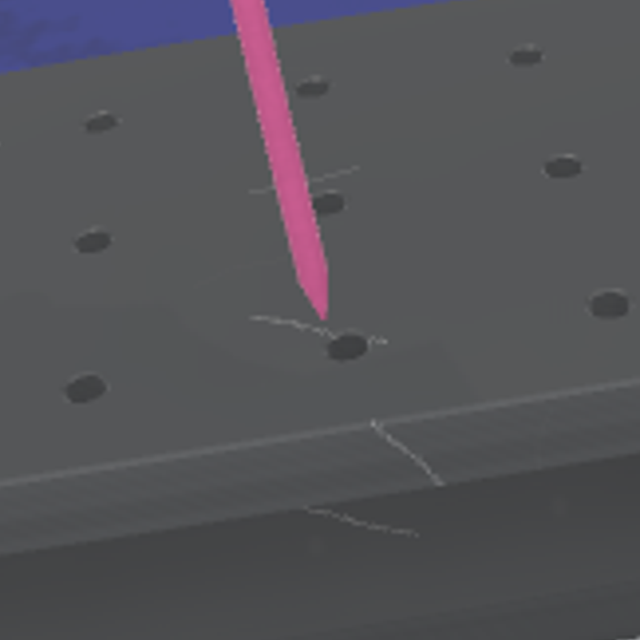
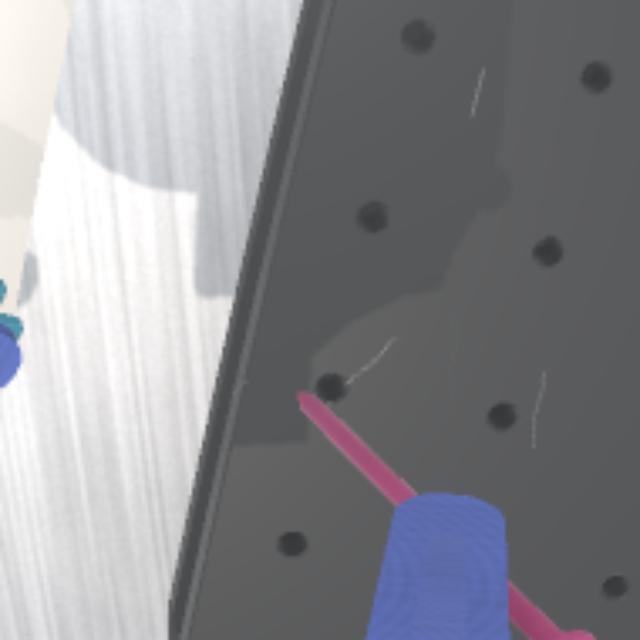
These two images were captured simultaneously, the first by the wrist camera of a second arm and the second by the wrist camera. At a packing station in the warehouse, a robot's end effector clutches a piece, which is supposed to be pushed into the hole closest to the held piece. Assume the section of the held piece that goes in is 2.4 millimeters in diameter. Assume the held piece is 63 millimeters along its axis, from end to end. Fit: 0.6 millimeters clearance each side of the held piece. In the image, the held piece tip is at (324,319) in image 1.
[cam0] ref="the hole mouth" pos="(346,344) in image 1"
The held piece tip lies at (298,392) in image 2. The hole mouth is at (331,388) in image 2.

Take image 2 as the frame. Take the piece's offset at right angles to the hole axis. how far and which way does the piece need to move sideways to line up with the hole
3.9 mm right

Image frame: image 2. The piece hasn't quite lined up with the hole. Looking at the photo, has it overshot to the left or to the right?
It has overshot to the left.

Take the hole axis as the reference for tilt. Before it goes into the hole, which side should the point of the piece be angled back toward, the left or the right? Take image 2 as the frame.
It should be angled back toward the right.

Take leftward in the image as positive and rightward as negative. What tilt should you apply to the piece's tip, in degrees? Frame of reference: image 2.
-16°

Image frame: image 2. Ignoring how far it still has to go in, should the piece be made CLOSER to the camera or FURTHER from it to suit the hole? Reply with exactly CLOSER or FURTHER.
FURTHER

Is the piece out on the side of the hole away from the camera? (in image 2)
No
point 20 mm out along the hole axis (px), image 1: (311,134)
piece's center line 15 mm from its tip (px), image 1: (279,136)
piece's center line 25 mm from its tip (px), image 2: (386,480)
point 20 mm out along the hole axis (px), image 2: (350,460)
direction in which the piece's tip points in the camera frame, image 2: [-0.44, -0.21, 0.88]
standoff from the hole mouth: 6.3 mm
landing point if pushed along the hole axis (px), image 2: (294,372)
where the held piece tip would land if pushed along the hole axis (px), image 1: (335,383)

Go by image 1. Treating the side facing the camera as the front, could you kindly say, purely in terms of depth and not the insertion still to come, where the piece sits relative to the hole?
In front of it

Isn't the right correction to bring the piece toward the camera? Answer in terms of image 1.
No

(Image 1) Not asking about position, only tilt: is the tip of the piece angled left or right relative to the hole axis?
right

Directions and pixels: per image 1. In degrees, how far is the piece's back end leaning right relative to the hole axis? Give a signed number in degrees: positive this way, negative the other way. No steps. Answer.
-4
